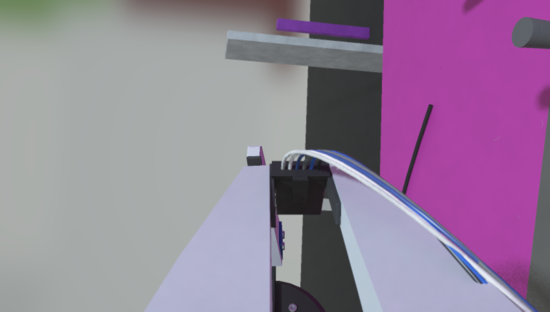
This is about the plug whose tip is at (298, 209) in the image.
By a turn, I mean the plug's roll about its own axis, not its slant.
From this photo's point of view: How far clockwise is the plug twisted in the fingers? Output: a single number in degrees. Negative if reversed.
+3
